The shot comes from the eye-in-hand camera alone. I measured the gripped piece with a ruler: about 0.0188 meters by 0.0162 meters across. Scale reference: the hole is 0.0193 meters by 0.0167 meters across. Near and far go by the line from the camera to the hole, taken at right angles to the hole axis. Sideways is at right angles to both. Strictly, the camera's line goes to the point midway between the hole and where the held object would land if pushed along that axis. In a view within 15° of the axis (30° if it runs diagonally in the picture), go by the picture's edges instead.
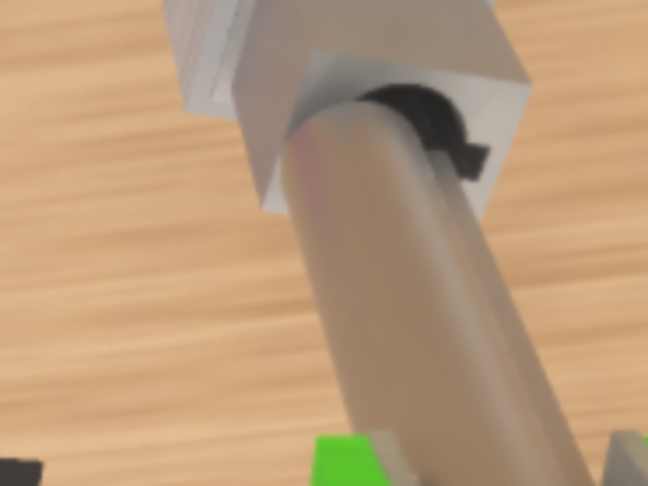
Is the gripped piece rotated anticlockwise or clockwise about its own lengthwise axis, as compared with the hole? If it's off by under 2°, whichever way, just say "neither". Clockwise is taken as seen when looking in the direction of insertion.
Anticlockwise
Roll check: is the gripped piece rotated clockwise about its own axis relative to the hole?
No
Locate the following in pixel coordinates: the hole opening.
(394, 149)
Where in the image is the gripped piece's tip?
(350, 166)
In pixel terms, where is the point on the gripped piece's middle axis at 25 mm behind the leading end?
(388, 274)
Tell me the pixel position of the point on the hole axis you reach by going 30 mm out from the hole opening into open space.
(445, 280)
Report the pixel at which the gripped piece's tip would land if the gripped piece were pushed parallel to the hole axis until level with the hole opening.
(346, 154)
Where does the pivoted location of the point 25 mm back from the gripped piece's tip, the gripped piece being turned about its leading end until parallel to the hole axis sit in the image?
(387, 275)
